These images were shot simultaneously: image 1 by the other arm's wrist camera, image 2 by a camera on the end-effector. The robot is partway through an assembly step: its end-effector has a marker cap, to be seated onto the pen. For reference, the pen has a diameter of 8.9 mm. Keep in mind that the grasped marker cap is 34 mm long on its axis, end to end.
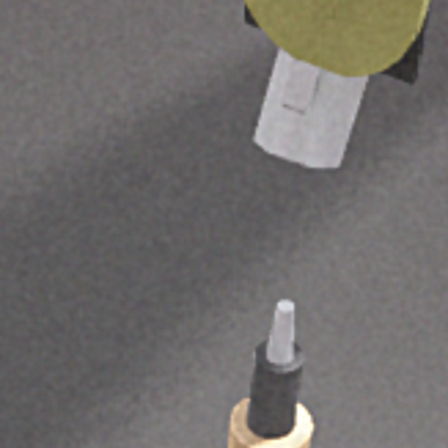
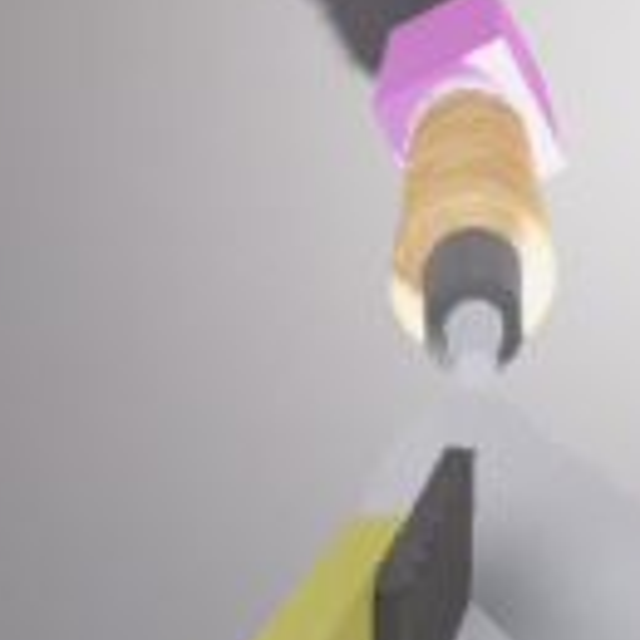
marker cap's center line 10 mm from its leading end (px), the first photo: x=318, y=81
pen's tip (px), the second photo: x=475, y=368
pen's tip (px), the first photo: x=285, y=306
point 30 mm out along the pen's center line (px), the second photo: x=478, y=522
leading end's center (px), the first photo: x=296, y=153
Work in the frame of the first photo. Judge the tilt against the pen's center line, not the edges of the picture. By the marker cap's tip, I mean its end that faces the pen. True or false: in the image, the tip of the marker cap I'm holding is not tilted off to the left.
False
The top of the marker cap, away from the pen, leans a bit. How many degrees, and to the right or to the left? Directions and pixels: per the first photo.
10° to the right
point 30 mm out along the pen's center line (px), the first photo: x=306, y=140
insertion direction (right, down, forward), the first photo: [-0.09, 0.69, 0.71]
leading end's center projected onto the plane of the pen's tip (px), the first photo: x=278, y=308
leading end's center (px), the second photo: x=460, y=498
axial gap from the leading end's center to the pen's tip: 28.3 mm
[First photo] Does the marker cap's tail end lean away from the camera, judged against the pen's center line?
yes
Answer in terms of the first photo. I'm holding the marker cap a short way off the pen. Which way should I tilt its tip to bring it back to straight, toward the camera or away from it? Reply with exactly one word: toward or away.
away
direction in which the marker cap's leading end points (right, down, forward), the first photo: [-0.28, 0.87, 0.41]
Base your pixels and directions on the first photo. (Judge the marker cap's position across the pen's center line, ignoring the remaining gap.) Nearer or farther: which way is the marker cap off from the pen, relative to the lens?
Nearer
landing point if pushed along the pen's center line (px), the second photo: x=460, y=358
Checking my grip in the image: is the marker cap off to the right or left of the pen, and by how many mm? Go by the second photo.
Left, 1.1 mm
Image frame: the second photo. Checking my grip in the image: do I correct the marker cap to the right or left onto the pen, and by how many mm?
Right, 1.1 mm
